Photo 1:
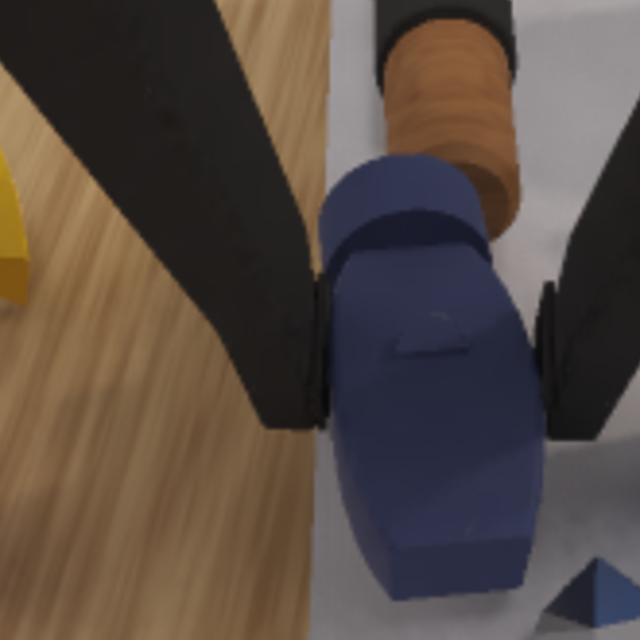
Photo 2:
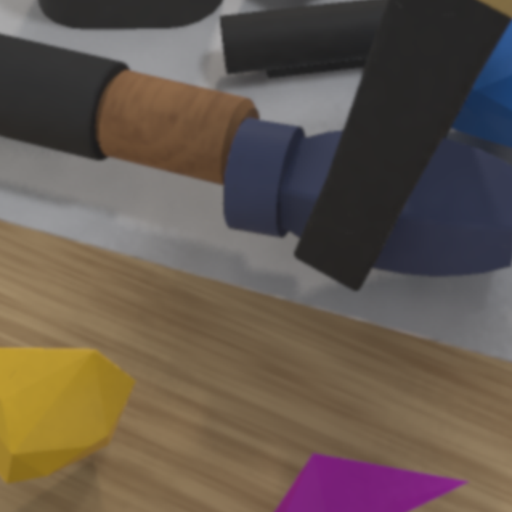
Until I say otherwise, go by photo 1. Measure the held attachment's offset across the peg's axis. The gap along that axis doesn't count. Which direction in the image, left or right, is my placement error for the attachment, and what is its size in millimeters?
Left, 9 mm

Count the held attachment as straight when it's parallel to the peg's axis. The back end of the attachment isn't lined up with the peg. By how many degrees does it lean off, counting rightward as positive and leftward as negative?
+6°

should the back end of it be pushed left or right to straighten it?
left
